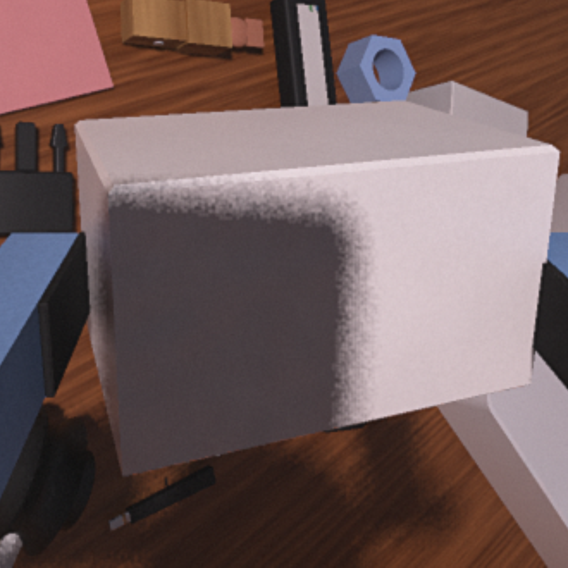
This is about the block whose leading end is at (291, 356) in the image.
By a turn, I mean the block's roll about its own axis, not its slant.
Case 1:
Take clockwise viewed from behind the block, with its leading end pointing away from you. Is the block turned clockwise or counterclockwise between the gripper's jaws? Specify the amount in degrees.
18° counterclockwise
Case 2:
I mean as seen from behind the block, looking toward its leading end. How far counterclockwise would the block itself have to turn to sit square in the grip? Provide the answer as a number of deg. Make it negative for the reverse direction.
-18
